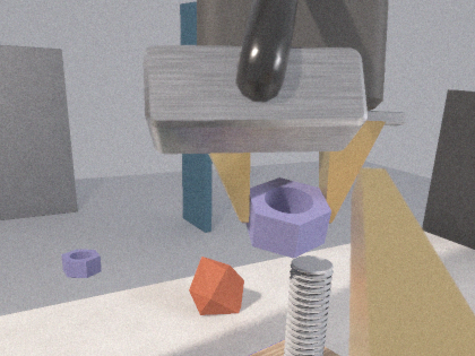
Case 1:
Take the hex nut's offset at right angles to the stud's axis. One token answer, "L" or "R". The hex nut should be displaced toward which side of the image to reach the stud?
R
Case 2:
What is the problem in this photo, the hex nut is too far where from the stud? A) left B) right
A
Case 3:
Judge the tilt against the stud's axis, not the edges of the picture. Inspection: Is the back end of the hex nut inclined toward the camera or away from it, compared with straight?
The back end is inclined 17° toward the camera.
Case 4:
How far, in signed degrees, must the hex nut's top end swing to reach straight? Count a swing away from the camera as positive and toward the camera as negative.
+17°
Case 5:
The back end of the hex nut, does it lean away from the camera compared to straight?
No
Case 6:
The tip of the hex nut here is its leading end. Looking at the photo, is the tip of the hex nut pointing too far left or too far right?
It's pointing too far left.
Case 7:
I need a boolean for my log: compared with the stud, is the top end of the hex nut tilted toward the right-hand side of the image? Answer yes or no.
yes
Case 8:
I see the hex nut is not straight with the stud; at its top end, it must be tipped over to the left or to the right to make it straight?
It must be tipped to the left.
